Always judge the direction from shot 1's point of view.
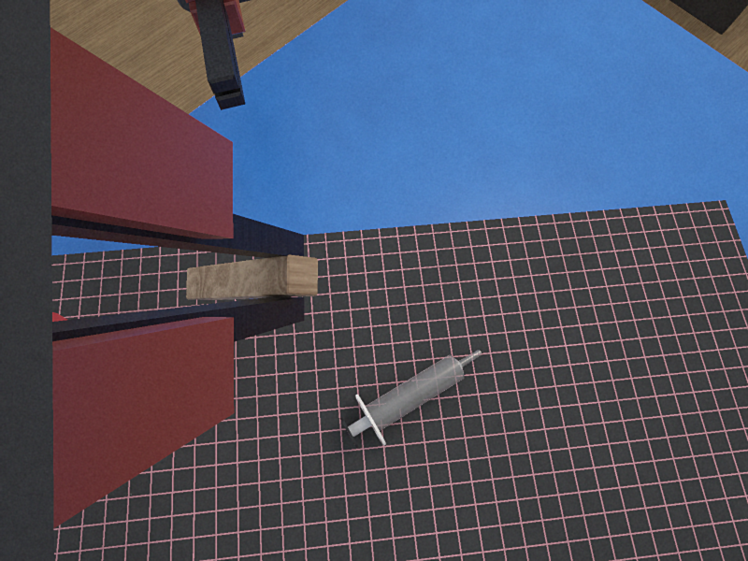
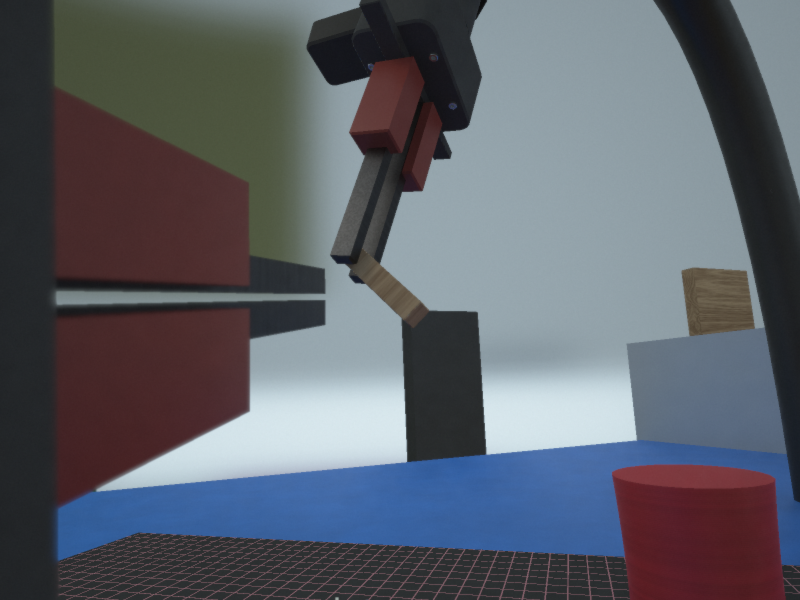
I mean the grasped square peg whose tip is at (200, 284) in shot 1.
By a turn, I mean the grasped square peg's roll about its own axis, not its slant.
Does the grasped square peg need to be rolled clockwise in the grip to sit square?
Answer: no
